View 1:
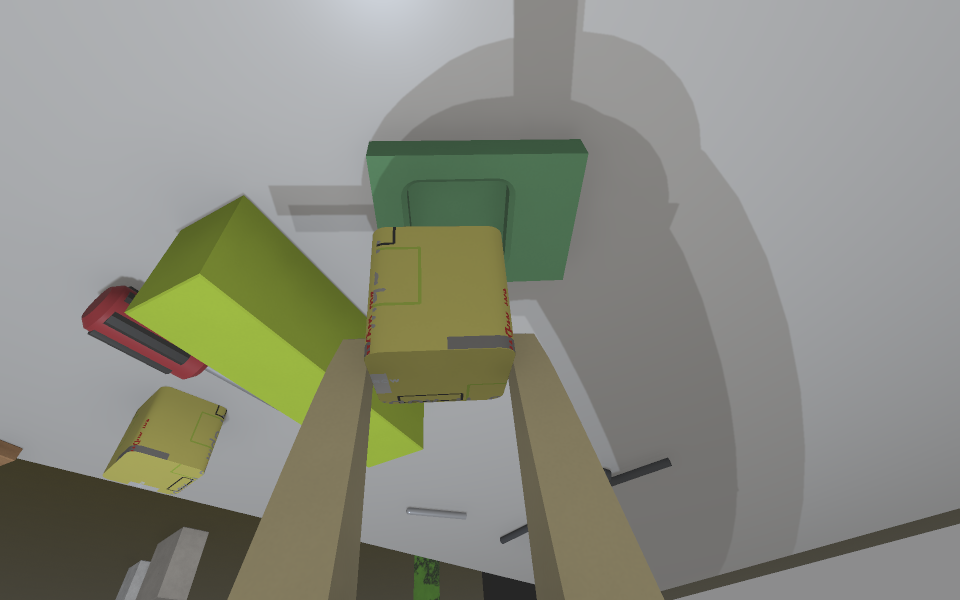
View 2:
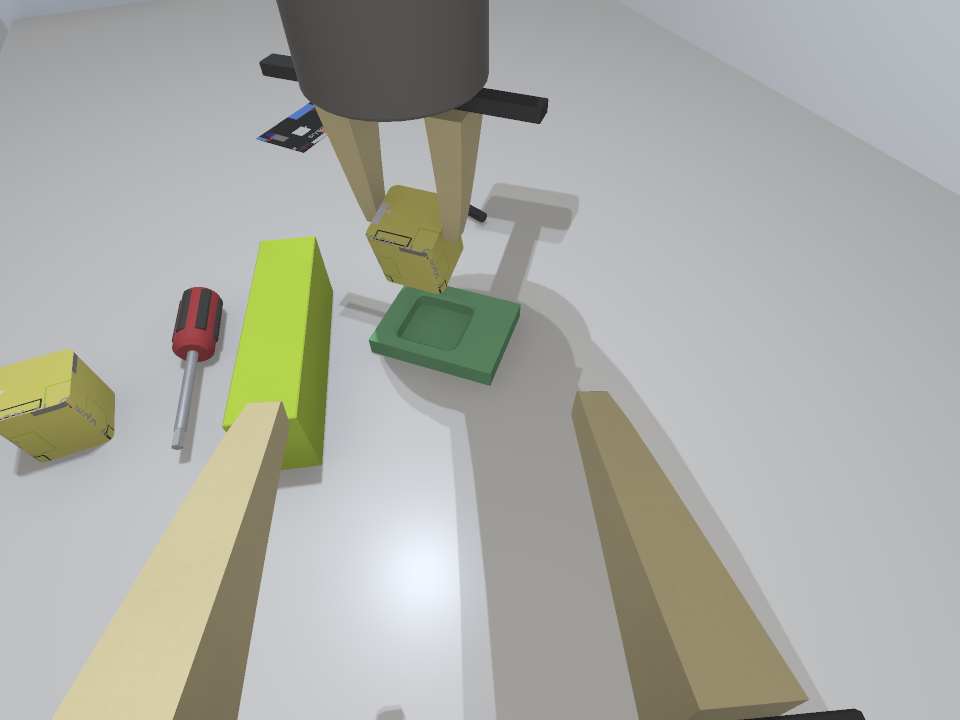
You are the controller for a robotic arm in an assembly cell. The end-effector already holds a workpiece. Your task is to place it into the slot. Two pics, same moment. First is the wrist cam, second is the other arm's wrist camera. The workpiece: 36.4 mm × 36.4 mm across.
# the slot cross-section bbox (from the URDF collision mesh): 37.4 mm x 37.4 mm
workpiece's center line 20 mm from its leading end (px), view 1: (440, 321)
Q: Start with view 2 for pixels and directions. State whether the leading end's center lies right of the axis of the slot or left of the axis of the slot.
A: left
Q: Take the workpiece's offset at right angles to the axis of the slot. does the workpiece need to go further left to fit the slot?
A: no
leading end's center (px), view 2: (424, 261)
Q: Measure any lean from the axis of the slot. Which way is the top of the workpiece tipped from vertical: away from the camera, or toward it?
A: toward
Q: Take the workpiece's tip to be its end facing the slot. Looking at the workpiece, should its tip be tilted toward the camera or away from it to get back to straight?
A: toward
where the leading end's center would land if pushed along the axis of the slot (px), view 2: (430, 304)
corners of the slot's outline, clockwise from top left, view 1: (405, 185), (511, 183), (504, 265), (413, 268)
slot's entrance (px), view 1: (459, 228)
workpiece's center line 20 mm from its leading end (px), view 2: (417, 239)
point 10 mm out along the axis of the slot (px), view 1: (460, 244)
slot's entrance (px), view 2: (435, 319)
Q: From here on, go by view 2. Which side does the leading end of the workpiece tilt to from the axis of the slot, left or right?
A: right
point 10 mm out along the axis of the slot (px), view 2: (434, 307)
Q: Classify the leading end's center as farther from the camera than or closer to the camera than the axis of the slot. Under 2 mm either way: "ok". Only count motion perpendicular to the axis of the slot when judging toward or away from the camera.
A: farther
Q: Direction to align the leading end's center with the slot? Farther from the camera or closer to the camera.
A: closer
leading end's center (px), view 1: (438, 265)
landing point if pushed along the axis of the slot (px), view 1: (436, 205)
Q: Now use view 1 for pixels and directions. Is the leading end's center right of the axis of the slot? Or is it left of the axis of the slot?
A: left
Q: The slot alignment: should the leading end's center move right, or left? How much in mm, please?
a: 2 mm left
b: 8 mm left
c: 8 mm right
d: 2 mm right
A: c
